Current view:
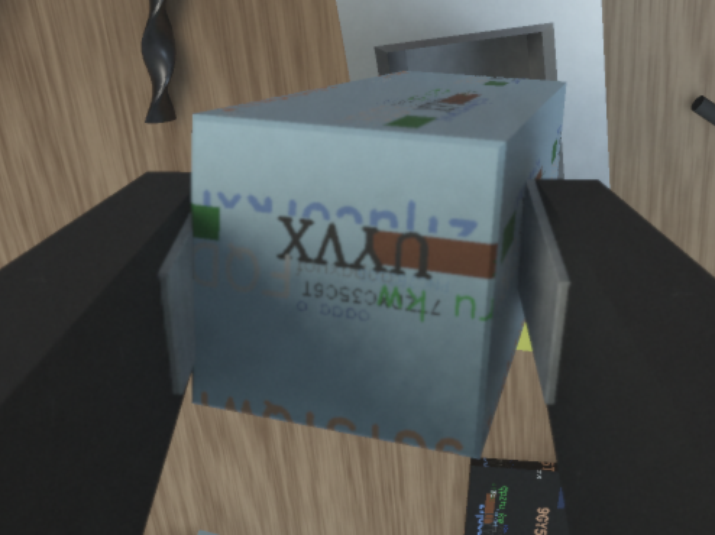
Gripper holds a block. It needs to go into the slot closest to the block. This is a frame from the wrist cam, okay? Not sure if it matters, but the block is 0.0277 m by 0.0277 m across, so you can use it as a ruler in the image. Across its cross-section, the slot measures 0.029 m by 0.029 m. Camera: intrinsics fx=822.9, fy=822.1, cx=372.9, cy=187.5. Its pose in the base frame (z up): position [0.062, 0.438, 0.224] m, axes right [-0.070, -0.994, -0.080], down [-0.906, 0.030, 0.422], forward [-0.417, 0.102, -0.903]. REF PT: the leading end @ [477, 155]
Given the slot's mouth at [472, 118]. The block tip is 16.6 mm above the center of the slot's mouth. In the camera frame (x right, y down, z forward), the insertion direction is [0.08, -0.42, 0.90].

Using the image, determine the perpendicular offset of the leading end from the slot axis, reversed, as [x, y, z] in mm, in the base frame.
[0.9, 0.5, 0.0]
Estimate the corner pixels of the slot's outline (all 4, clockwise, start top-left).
[386, 55], [543, 34], [554, 178], [407, 194]
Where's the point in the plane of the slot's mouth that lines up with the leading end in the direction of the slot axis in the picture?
[474, 122]
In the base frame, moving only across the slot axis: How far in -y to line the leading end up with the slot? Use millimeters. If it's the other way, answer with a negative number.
-0.5
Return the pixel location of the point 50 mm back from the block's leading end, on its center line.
[407, 219]
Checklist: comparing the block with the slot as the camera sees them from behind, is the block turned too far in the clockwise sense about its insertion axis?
Yes
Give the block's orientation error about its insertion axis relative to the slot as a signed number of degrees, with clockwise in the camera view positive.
9.4°
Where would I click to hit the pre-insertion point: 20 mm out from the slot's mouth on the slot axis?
[475, 159]
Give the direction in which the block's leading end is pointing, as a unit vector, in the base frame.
[-0.24, -0.19, -0.95]
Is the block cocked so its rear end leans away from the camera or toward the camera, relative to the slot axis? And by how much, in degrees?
toward, 15.1°
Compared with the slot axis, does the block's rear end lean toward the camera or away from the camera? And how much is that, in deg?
toward, 15.1°
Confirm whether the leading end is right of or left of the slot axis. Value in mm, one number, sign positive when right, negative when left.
0.5
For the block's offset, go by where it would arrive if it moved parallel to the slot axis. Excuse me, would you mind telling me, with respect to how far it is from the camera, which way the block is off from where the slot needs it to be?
Too far from the camera
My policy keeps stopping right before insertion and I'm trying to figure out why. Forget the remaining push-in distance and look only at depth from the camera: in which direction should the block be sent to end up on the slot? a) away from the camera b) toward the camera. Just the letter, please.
b
